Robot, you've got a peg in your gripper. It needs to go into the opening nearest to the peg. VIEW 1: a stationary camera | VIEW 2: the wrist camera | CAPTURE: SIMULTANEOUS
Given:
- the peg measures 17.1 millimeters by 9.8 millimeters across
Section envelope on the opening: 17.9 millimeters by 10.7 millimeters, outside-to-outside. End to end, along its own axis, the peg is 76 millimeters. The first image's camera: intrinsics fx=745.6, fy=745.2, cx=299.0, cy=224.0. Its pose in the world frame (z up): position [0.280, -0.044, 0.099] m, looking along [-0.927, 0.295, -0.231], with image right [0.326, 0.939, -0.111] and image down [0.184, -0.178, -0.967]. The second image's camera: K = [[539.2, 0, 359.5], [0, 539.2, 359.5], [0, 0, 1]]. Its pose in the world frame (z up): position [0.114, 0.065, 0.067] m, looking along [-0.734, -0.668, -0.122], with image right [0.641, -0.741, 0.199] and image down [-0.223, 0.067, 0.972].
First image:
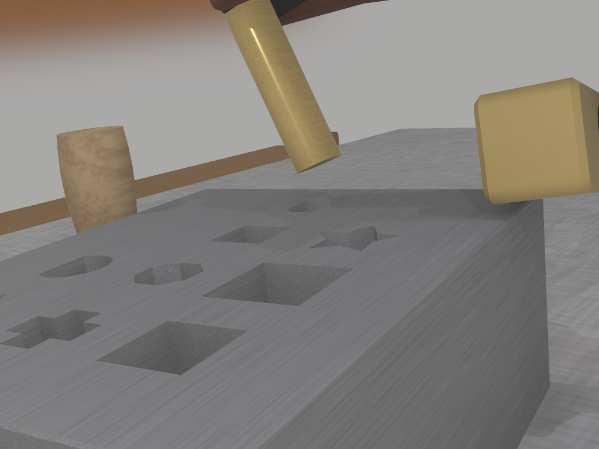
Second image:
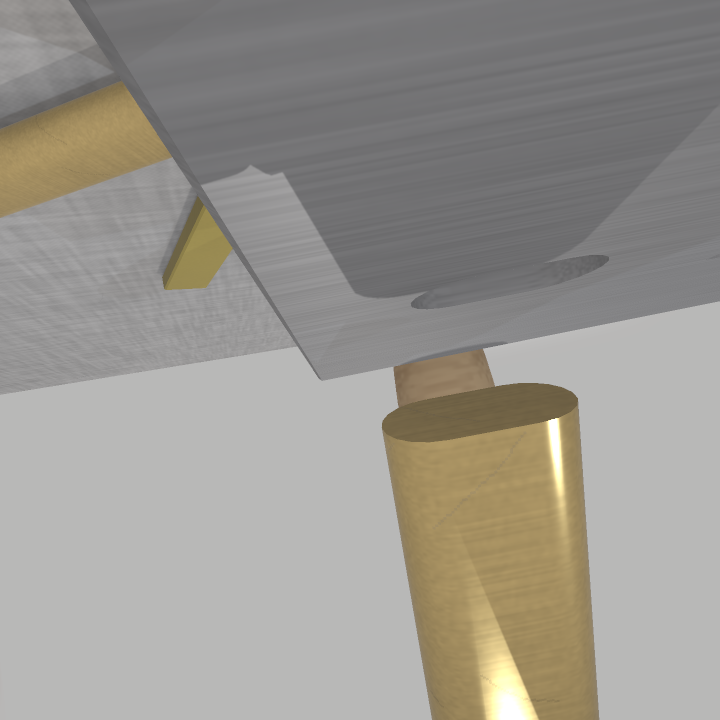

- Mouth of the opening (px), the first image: (314, 204)
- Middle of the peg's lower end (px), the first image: (319, 163)
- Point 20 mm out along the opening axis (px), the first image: (306, 133)
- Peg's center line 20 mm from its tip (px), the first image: (289, 99)
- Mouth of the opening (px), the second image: (507, 284)
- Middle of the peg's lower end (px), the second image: (477, 409)
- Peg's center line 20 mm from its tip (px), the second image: (500, 600)
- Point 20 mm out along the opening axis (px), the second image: (561, 506)
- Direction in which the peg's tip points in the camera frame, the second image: [-0.17, -0.95, -0.26]
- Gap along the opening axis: 10.5 mm
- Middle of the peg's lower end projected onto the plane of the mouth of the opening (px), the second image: (451, 295)
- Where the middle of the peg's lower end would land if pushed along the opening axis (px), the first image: (323, 200)
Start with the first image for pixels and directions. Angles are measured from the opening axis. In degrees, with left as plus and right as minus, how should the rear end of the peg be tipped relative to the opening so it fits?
-19°
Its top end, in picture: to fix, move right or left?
right
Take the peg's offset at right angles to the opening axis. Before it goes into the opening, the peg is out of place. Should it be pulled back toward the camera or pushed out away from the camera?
Pulled back
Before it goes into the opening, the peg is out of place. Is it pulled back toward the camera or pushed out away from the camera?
Pushed out
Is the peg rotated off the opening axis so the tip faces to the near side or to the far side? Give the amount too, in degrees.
12 degrees to the near side
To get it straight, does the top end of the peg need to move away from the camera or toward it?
Toward
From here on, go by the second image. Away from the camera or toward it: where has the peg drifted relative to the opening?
Toward it
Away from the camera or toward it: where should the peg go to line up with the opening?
Away from it
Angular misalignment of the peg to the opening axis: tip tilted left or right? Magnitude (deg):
7 degrees right
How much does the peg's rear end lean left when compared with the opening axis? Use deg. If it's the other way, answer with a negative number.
7
